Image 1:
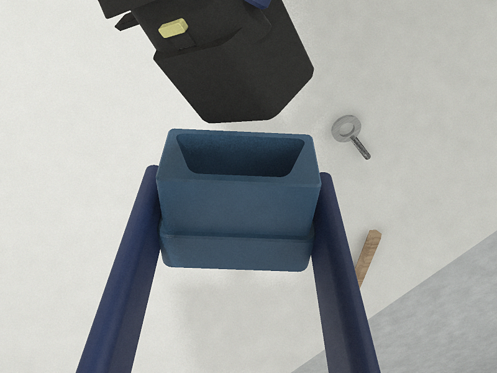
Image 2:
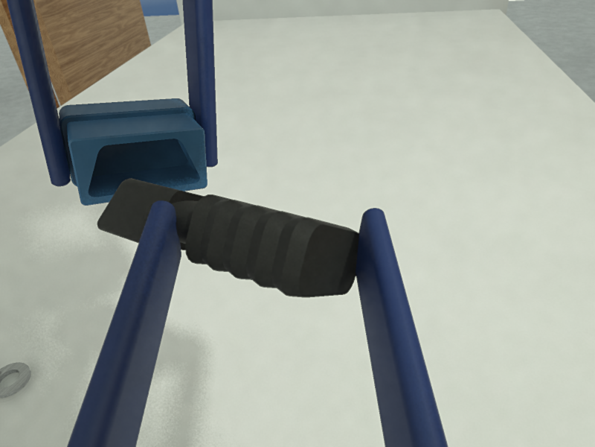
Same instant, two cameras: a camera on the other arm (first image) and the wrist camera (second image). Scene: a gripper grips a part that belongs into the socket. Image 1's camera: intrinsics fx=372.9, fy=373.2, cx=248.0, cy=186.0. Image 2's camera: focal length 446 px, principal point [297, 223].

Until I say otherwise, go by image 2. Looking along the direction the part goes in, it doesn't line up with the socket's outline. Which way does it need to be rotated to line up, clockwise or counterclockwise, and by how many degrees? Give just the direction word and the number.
counterclockwise 28
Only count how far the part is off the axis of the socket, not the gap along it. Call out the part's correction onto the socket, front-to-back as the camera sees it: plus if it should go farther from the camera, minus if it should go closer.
-7.1 mm
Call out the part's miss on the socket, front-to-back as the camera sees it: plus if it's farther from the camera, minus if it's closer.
+7.1 mm
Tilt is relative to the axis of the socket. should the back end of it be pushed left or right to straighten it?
left
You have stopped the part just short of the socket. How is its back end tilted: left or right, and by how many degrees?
Right, 32°
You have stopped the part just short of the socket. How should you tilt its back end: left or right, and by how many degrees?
Left, 32°
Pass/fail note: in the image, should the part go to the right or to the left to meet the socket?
To the right
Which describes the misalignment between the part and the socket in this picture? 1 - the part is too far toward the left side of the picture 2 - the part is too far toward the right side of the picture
1
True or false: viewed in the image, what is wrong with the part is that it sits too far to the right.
False
